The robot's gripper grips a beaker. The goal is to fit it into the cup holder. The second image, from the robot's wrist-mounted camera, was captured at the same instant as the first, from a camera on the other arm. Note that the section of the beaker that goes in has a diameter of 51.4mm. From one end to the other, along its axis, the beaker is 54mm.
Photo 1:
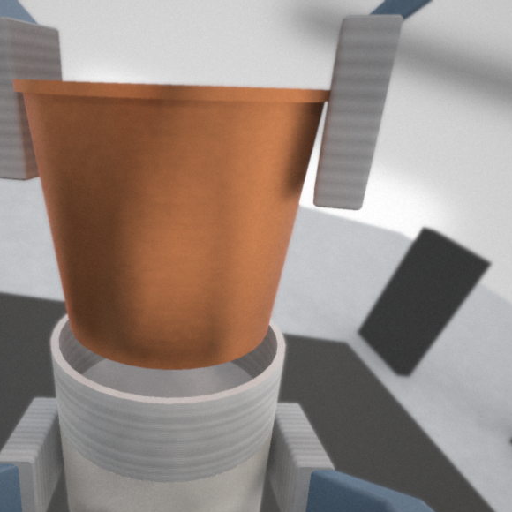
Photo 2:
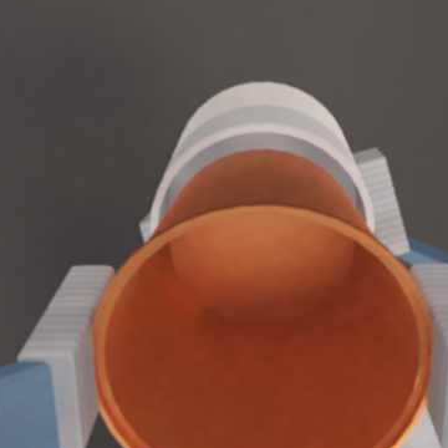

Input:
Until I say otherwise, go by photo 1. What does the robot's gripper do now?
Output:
It's lined up and straight, so slide it straight in.
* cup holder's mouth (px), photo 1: [168, 332]
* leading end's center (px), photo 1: [169, 315]
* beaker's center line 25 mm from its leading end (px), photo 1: [171, 222]
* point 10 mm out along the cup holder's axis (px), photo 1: [169, 298]
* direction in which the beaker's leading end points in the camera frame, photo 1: [-0.03, 0.89, 0.46]
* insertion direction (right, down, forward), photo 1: [-0.03, 0.89, 0.46]
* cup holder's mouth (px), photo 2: [262, 232]
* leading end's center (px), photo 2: [262, 240]
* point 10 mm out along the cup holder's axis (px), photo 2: [262, 248]
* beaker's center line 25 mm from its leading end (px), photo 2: [262, 287]
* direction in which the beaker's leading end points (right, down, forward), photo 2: [-0.02, -0.28, 0.96]
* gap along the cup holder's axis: 5.0 mm
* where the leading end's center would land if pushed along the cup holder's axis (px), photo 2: [262, 232]
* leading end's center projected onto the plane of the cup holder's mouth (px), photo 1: [168, 332]

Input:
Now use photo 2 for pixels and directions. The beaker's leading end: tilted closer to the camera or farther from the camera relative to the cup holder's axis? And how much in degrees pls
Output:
0.0°
